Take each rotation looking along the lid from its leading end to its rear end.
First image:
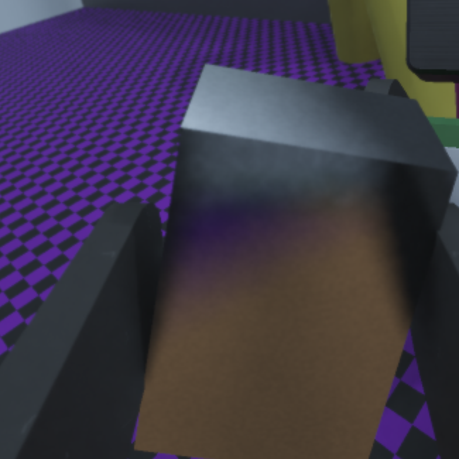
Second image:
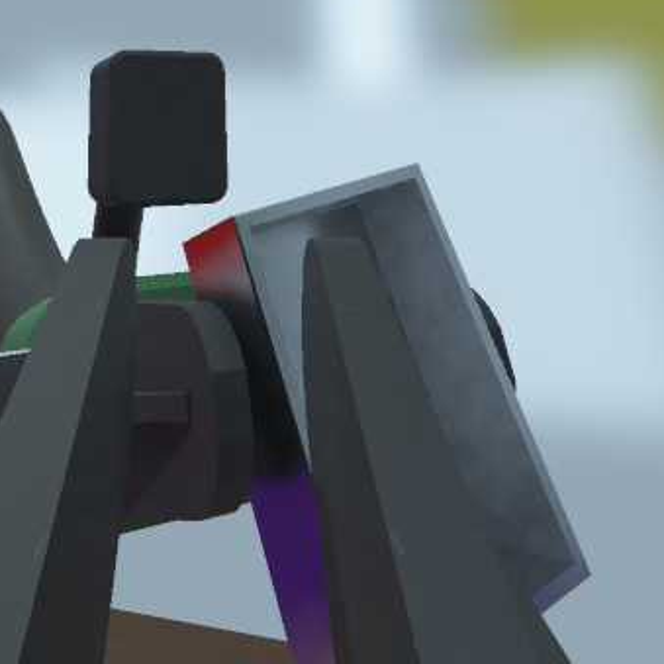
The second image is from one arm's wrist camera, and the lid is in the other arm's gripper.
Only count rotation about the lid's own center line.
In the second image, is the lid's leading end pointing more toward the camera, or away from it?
toward

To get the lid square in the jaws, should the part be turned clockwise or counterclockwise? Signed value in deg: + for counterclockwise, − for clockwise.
-10
